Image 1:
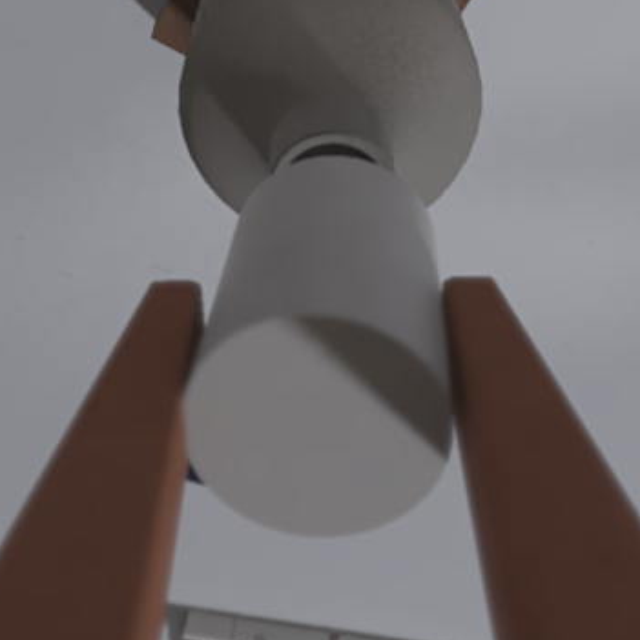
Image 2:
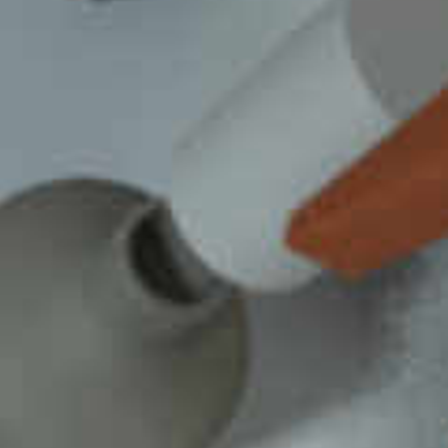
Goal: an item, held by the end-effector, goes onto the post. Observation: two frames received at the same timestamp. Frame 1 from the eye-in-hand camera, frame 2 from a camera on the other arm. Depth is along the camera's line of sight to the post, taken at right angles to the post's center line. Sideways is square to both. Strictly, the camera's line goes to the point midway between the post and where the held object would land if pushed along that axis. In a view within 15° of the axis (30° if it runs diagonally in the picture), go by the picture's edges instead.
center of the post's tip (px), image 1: (332, 190)
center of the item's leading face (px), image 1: (334, 249)
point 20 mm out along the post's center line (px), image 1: (336, 294)
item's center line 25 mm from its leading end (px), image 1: (319, 396)
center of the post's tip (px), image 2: (178, 255)
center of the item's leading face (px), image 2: (250, 203)
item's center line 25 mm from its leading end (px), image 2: (407, 78)
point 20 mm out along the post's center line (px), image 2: (266, 173)
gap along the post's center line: 14.1 mm
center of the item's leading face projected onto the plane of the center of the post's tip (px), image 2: (188, 258)
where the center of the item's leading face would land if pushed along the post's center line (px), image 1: (332, 180)

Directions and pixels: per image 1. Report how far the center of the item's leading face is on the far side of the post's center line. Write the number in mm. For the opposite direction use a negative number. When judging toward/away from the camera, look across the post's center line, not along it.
-1.2

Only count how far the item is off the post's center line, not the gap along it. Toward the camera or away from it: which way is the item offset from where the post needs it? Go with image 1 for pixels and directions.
Toward

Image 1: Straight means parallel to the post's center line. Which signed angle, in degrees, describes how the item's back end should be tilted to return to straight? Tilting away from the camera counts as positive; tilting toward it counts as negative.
+5°

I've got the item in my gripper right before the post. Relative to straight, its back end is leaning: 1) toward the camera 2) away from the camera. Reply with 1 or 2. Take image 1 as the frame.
1

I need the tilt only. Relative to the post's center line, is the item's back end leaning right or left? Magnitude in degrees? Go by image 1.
left, 3°

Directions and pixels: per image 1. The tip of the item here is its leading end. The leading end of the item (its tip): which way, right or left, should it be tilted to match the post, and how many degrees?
Left, 3°
